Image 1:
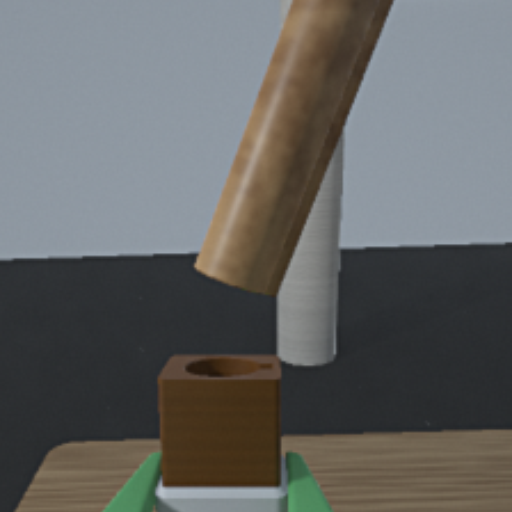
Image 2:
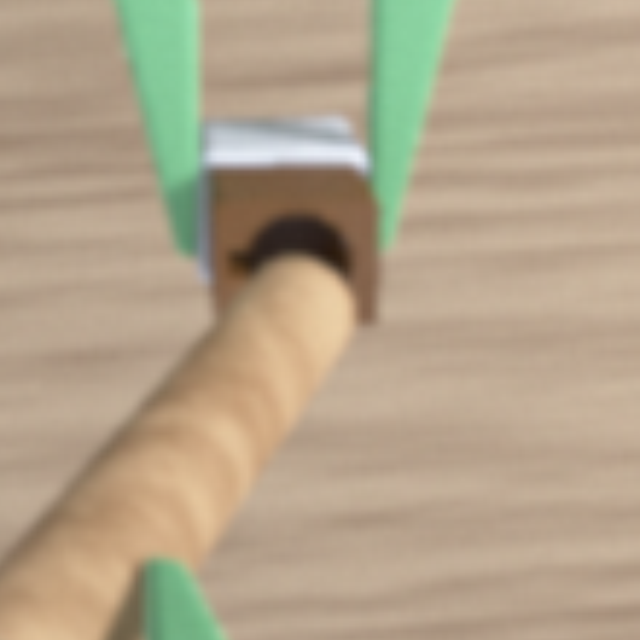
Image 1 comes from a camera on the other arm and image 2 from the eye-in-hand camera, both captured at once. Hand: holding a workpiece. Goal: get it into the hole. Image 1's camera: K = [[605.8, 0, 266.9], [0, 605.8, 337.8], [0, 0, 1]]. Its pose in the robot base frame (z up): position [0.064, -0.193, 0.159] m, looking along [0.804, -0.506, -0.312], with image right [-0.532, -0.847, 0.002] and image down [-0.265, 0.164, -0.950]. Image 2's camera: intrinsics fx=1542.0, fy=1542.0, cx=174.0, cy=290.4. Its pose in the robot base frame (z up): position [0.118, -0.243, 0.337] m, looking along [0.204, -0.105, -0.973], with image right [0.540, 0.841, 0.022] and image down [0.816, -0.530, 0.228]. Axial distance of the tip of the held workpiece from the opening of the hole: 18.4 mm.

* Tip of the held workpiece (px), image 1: [229, 280]
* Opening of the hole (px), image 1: [222, 366]
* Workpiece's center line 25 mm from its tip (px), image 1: [273, 166]
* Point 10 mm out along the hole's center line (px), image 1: [221, 320]
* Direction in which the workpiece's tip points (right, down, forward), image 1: [-0.36, 0.92, 0.17]
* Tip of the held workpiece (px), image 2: [298, 312]
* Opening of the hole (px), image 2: [297, 265]
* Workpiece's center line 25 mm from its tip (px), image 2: [244, 382]
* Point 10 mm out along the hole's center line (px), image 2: [304, 287]
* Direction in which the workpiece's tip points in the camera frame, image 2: [0.34, -0.34, 0.88]
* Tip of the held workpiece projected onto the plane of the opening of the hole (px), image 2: [286, 269]
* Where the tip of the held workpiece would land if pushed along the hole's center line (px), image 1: [230, 365]
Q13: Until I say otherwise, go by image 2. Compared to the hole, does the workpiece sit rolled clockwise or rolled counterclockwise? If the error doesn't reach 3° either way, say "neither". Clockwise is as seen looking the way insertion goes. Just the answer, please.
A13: Counterclockwise
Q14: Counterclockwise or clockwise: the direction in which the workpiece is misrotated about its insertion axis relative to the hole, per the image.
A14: counterclockwise
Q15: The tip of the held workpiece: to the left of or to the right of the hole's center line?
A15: Left
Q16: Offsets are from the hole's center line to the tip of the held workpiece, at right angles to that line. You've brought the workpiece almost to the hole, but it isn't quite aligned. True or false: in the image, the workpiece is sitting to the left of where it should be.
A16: True
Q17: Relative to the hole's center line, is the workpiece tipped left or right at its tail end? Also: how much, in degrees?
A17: 21° left
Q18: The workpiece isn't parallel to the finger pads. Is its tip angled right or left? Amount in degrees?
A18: 21° right
